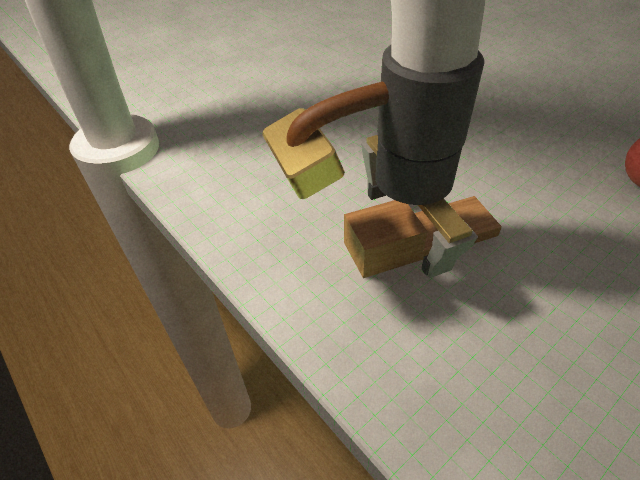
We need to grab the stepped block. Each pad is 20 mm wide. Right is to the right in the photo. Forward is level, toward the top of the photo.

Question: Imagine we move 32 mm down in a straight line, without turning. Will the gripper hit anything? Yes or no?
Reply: Yes
